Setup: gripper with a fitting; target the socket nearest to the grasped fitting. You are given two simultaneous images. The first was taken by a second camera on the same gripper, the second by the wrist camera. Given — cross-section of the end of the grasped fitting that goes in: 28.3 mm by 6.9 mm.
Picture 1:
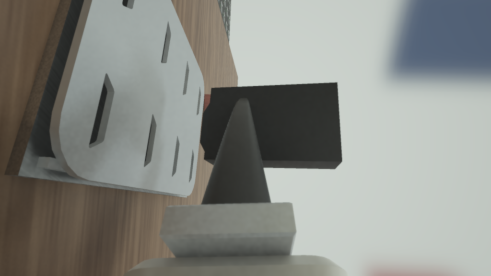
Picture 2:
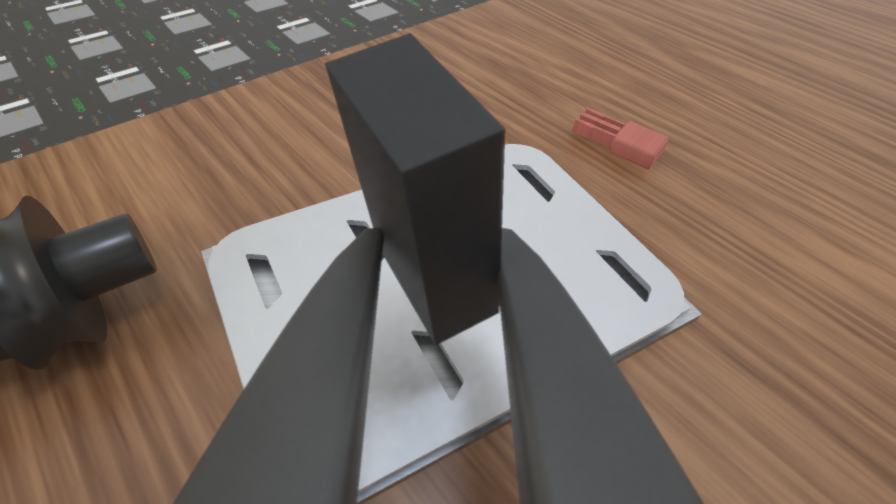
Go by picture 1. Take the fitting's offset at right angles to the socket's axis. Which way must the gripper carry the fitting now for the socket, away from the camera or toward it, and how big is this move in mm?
Toward the camera, 5 mm.
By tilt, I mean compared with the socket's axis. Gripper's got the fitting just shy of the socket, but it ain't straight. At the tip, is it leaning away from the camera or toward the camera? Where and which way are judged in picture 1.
Away
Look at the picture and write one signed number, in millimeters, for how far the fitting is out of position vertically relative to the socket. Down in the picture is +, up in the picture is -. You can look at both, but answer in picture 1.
-8 mm
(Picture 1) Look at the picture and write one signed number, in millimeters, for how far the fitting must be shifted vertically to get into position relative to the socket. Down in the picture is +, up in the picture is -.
+8 mm
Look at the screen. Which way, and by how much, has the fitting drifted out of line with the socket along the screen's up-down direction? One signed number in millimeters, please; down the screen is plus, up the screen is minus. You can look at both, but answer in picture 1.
-8 mm
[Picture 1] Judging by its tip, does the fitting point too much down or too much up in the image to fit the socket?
down
